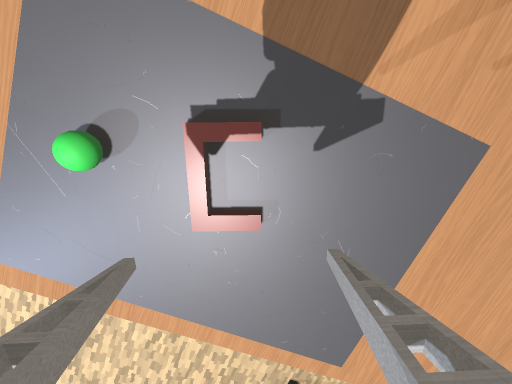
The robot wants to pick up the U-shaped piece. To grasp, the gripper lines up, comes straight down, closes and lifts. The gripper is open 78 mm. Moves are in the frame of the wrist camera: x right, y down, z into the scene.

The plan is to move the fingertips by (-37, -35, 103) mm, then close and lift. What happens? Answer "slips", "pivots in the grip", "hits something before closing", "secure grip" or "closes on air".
secure grip

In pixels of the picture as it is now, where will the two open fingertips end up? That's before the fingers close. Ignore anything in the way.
(153, 184) and (246, 180)
